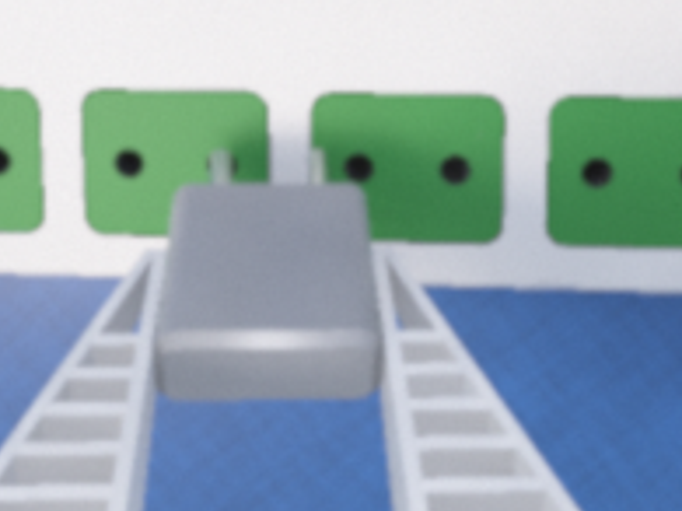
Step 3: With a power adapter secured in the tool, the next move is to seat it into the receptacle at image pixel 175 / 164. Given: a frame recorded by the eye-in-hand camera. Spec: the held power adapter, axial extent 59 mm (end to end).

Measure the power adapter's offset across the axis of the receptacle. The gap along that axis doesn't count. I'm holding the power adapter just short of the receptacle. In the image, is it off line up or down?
up
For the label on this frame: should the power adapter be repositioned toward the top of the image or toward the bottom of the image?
Bottom
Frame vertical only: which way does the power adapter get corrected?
Toward the bottom
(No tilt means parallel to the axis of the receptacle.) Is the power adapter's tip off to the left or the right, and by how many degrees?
The left, 7.0°
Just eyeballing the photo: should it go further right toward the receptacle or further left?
It should go further left.
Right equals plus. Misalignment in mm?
19 mm
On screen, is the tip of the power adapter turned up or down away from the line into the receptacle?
up
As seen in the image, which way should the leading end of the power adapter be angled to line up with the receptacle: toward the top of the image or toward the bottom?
bottom
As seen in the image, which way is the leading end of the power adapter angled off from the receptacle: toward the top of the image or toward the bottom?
top
